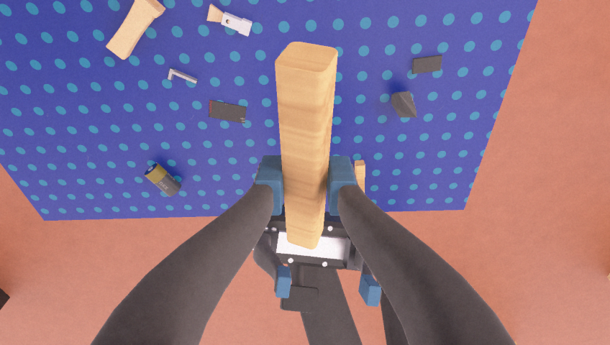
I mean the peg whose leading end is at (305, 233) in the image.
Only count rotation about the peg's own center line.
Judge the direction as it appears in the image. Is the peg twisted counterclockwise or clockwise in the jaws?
clockwise
